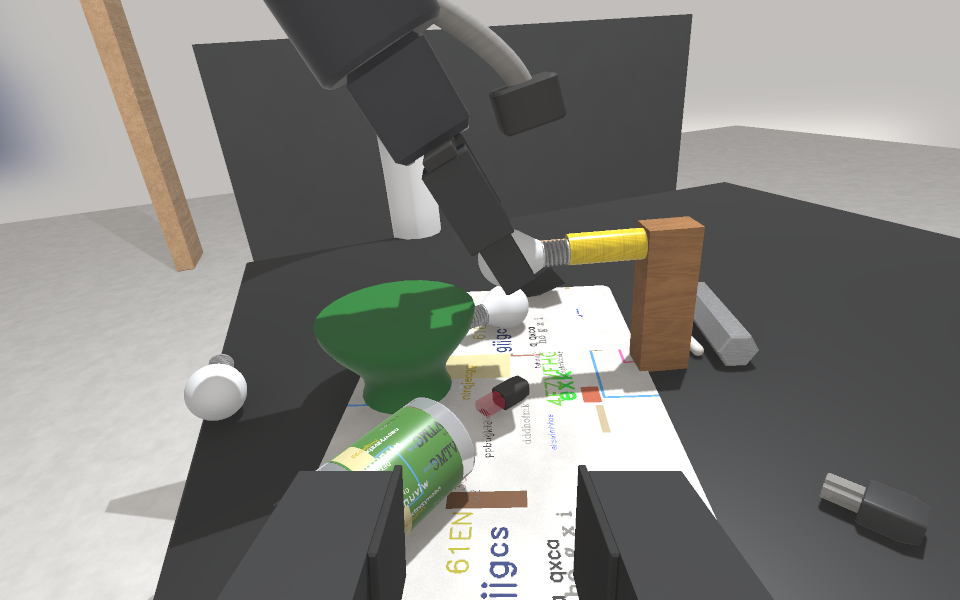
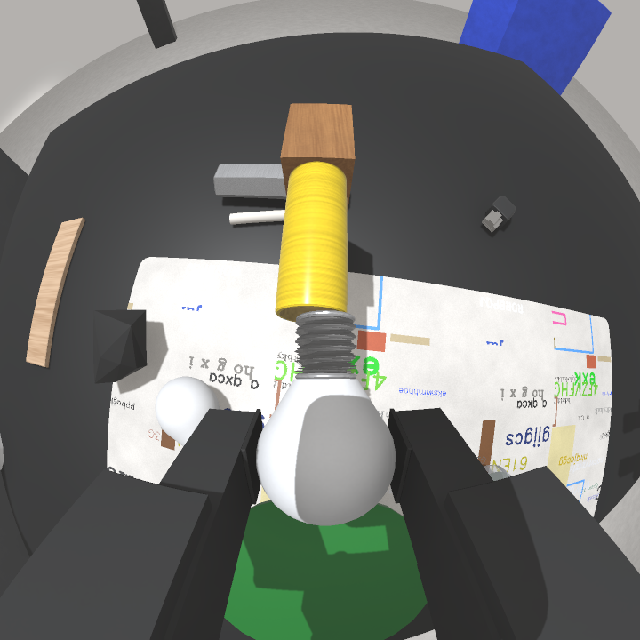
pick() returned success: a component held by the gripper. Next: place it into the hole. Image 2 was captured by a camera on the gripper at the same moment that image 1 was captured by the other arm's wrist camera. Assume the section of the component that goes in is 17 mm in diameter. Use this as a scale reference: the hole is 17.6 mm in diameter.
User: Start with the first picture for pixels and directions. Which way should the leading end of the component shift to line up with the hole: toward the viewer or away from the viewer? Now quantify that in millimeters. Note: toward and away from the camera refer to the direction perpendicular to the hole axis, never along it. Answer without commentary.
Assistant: 3.9 mm away

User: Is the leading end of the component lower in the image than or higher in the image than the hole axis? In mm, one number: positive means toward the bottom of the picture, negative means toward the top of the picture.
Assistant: 1.2

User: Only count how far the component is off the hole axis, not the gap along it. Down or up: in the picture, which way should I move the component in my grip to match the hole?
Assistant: up

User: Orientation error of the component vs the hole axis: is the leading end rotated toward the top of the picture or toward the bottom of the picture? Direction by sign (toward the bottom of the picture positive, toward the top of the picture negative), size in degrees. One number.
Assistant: -1

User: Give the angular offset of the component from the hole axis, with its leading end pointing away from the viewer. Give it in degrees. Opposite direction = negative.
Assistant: 2

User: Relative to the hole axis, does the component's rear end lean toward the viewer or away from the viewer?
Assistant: toward
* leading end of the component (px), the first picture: (567, 251)
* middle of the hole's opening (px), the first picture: (567, 249)
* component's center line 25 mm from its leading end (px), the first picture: (528, 255)
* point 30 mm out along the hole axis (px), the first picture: (520, 253)
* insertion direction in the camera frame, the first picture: [1.00, -0.08, 0.00]
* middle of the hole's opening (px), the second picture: (311, 315)
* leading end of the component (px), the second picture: (325, 317)
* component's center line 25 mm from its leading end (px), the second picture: (325, 409)
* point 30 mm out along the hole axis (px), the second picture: (306, 425)
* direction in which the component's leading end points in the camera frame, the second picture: [0.00, -0.97, 0.23]
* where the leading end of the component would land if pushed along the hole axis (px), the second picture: (325, 316)
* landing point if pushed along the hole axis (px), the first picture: (568, 251)
